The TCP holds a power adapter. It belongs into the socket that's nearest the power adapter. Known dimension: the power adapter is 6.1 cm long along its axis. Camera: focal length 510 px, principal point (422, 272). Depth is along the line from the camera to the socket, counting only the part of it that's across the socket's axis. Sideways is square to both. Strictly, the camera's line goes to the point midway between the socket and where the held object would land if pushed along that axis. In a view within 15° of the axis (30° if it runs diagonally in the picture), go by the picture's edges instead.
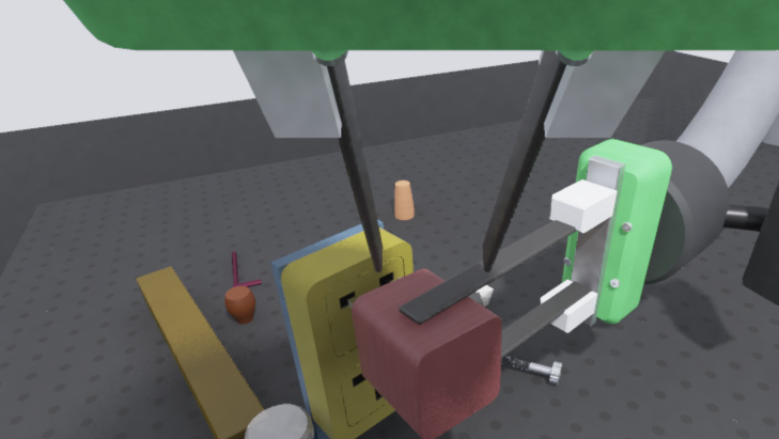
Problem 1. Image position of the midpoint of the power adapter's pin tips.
(377, 308)
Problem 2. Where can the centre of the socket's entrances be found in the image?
(369, 306)
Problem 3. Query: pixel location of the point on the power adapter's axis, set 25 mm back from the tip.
(408, 334)
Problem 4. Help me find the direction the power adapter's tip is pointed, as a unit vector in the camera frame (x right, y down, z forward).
[-0.59, -0.40, 0.70]
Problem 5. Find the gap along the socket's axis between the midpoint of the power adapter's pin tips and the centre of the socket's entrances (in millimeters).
3.6
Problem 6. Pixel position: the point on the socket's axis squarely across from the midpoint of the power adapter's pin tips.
(374, 309)
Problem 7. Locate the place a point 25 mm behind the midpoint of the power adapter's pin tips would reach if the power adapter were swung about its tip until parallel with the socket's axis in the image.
(412, 333)
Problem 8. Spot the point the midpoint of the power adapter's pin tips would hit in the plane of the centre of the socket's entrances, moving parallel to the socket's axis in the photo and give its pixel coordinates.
(372, 304)
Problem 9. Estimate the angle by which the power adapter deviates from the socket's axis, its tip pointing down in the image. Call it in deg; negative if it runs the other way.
-3
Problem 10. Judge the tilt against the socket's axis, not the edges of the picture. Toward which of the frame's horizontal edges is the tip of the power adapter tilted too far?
Toward the top edge
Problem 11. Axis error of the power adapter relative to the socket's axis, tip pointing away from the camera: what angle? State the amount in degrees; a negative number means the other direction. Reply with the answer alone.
5
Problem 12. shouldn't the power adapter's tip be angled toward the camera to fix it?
yes
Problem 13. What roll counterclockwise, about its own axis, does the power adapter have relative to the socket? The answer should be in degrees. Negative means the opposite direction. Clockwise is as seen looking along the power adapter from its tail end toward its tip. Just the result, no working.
0
